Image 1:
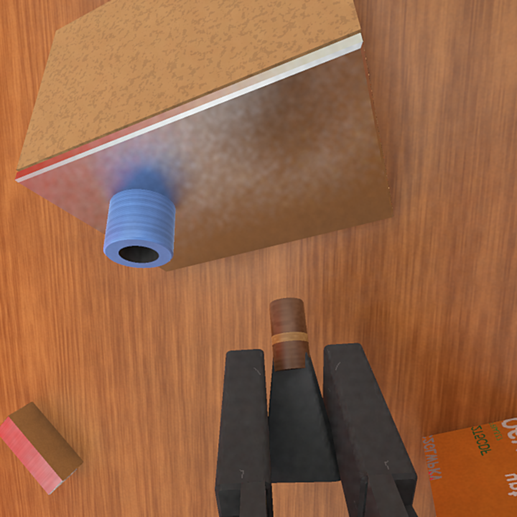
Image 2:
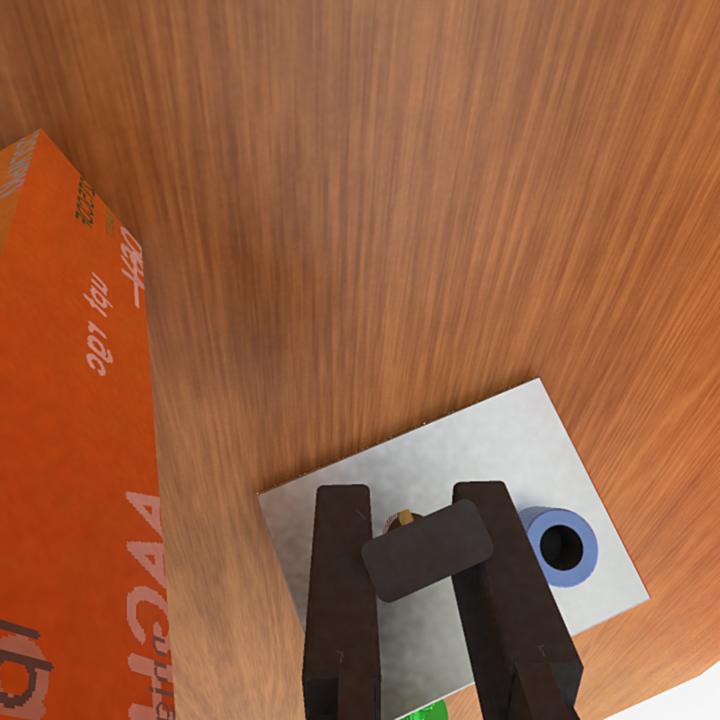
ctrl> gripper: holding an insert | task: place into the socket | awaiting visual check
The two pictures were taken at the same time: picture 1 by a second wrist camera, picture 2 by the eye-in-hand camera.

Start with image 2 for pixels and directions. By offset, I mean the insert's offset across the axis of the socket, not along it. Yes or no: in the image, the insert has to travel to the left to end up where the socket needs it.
No
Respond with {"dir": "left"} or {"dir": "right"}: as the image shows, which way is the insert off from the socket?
{"dir": "left"}
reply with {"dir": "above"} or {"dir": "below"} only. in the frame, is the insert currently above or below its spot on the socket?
{"dir": "above"}
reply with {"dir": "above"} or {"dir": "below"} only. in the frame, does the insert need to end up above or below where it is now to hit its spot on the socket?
{"dir": "below"}
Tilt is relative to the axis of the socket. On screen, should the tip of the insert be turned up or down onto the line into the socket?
up
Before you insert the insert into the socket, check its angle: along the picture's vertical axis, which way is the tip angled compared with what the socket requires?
Down
